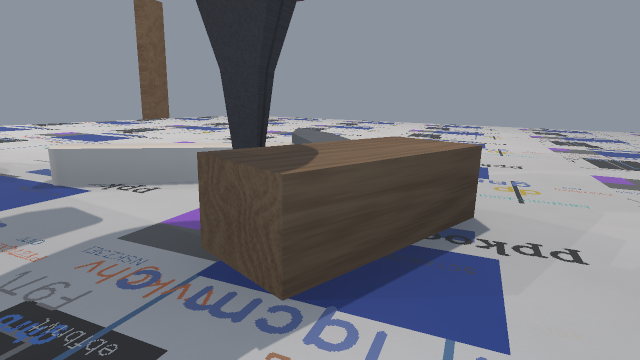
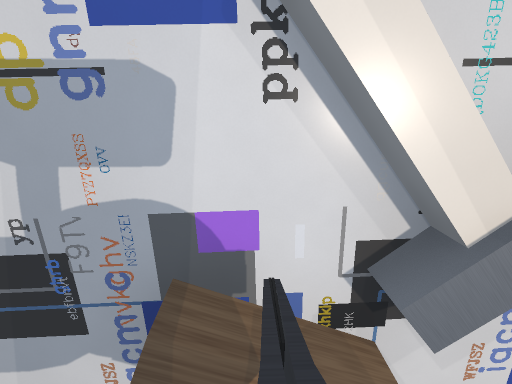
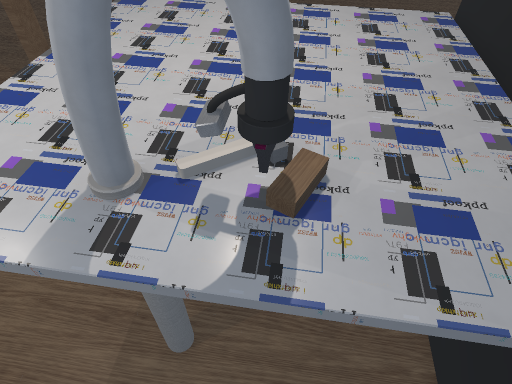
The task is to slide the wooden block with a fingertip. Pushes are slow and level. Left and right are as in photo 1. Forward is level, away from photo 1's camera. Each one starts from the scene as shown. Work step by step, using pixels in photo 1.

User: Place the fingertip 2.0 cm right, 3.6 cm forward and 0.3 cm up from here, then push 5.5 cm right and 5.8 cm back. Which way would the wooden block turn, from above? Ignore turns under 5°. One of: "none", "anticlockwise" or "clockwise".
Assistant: Center of mass: [358, 190]
Path: [293, 143] to [404, 161]
Looking along the push, its line passes 1.8 cm left of the center of mass.
Pushing on the left turns it clockwise.
Answer: clockwise

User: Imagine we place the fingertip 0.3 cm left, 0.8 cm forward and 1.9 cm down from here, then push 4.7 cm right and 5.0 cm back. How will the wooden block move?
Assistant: Center of mass: [358, 190]
Path: [246, 189] to [336, 221]
Looking along the push, its line passes 1.8 cm right of the center of mass.
Pushing on the right turns it counterclockwise.
Answer: It slides, and turns counterclockwise by about 30° (seen from above).
